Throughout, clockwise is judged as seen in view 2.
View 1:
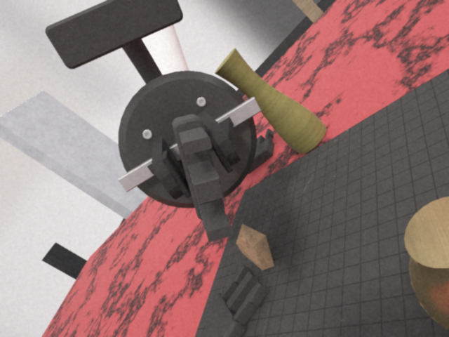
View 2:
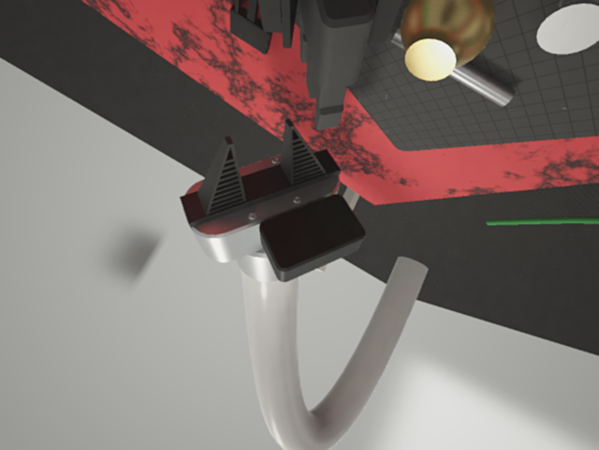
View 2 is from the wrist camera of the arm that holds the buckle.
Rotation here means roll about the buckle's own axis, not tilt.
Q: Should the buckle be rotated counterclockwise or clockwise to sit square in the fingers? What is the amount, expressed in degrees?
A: Clockwise, 17 degrees
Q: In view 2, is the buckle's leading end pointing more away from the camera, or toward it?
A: Away
